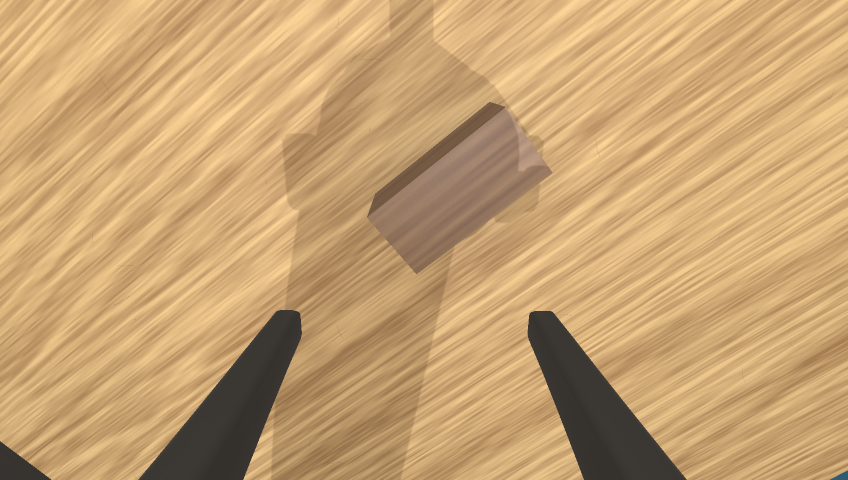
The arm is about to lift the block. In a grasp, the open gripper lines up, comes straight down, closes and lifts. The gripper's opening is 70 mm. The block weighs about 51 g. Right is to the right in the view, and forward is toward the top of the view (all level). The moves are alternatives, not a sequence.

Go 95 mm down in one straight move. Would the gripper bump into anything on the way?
Yes

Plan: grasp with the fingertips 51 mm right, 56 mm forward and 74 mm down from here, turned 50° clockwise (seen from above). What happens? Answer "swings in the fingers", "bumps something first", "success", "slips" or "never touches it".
never touches it

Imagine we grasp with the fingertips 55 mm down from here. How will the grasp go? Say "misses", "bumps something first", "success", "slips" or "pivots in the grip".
slips

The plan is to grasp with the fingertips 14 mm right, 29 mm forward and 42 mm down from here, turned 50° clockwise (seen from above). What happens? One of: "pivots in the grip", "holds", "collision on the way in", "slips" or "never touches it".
never touches it

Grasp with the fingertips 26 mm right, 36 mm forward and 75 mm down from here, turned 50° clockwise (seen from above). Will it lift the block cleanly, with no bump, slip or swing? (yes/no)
yes

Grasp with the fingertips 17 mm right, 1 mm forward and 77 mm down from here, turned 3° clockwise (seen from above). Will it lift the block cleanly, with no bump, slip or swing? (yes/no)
no

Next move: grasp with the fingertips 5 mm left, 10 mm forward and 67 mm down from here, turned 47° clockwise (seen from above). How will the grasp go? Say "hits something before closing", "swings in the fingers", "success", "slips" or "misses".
success

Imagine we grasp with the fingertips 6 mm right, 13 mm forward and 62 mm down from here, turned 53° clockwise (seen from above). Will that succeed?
Yes

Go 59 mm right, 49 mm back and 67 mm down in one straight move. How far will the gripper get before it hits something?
All the way

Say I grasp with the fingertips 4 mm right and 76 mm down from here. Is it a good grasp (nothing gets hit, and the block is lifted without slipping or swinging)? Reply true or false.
false

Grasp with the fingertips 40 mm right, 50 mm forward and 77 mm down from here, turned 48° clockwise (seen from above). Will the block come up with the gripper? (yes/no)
yes

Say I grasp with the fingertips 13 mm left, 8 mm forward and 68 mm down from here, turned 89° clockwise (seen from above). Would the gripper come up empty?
Yes.

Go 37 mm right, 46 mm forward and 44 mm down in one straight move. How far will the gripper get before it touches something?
All the way
